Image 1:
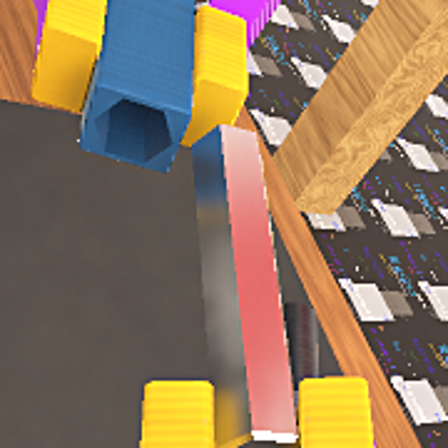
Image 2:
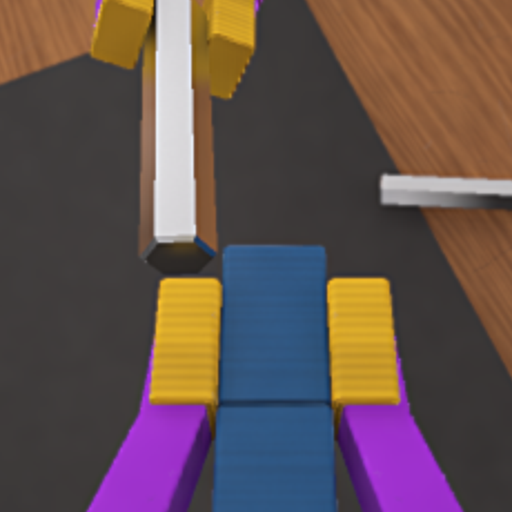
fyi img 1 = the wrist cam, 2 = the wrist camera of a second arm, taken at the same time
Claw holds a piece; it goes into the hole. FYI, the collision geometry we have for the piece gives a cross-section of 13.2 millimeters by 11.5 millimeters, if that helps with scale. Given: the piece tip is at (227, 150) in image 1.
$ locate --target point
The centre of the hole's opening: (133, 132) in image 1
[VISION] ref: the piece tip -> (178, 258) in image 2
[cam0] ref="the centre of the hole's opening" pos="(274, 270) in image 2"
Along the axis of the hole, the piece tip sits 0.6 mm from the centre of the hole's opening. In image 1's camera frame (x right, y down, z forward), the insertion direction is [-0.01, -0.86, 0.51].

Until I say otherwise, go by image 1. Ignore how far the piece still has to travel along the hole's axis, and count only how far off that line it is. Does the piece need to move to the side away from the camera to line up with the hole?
No
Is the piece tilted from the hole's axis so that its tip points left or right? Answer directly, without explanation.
left
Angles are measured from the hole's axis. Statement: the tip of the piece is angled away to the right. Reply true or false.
false
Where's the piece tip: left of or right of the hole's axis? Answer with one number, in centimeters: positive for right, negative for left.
+1.63
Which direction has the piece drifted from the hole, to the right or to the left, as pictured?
It has drifted to the right.
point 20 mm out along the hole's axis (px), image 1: (126, 217)
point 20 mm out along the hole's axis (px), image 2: (274, 180)
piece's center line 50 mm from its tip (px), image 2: (176, 52)
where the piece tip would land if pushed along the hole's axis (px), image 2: (178, 261)
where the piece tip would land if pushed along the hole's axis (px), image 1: (227, 148)
